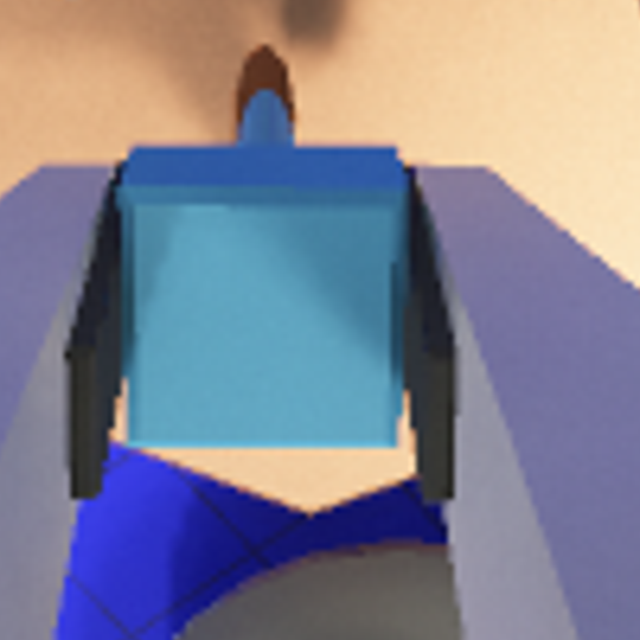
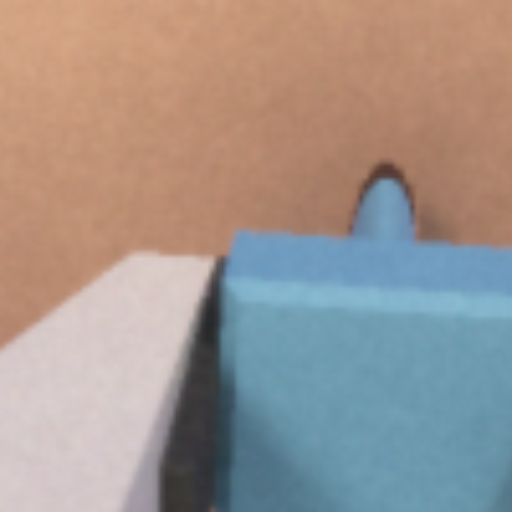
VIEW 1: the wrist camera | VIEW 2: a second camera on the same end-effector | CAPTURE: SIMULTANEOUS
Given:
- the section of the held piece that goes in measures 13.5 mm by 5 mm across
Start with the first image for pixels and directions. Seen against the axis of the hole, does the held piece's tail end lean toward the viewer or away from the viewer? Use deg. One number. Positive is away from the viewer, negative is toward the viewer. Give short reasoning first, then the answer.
Tip at (265, 161)
30 mm back along its center line: (263, 300)
If it were straight, that would be at (260, 323)
The difference has a component of 22.3 px toward the viewer
At about 13.12 px/mm, that's 22.3 / 13.12 = 1.7 mm
Its tail end leans asin(1.7 / 30) = 3° that way, so its tip points away from the viewer
Answer: -3

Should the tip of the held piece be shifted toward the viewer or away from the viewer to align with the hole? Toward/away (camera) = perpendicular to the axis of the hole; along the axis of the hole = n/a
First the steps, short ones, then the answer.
The first image: tip at (265, 161), hole at (264, 118)
The second image: tip at (381, 261), hole at (382, 248)
Let g be the gap along the axis, d the offset away from the first image's camera, and s the offset to the right in the first image
s ≈ 0.2 mm
In the first image it looks 3.7 mm out along the axis: 0.35 g + 0.94 d = 3.7
In the second image it looks 1.0 mm out along the axis: 0.25 g - 0.96 d - 0.11 s = 1.0
Solving: g = 7.9 mm, d = 1.0 mm
Answer: Toward

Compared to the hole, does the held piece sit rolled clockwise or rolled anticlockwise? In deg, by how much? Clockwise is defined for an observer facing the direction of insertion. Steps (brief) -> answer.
Across its tip, its midline runs from (247, 161) to (284, 162)
Matched to the hole, that would run from (247, 162) to (284, 161)
So it's rolled about 1° clockwise
Answer: Clockwise, 1°
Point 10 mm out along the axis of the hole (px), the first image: (263, 159)
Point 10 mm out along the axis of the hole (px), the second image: (383, 282)
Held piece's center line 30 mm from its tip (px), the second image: (378, 417)
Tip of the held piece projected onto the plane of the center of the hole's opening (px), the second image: (380, 235)
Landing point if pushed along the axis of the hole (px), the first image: (266, 129)

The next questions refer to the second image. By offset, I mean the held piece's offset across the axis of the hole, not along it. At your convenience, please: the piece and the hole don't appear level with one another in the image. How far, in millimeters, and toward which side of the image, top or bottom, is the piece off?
Toward the top, 1.1 mm

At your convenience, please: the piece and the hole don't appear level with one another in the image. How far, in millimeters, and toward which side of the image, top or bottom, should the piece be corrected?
Toward the bottom, 1.1 mm
